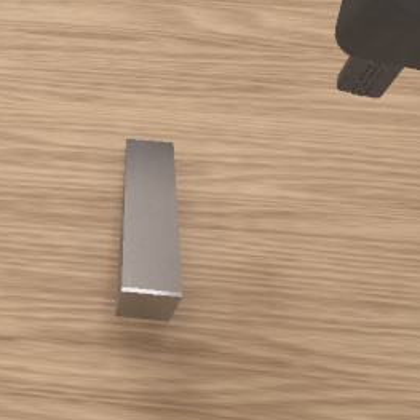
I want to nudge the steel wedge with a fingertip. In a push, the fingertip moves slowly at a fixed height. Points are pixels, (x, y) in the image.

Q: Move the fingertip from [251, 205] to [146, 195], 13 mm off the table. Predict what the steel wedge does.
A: It slides, and turns counterclockwise by about 25° (seen from above).
